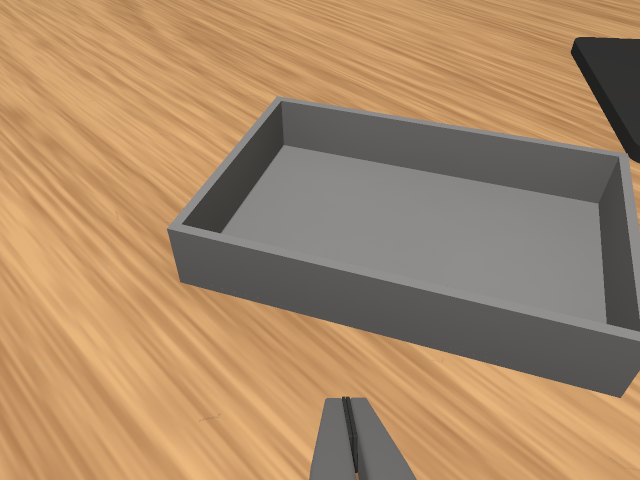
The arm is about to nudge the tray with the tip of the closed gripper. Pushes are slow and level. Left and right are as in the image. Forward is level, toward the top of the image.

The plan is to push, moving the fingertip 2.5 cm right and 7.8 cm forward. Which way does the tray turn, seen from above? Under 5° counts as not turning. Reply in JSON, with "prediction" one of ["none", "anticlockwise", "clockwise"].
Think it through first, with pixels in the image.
The push goes from (345, 411) to (400, 239).
In the image, it goes mostly up.
The center of mass is at (411, 225). Projected to the push's height, it's at (413, 213).
The push's line passes through the center of mass.
Pushing up, through the center of mass, slides it with almost no turn.
Answer: {"prediction": "none"}
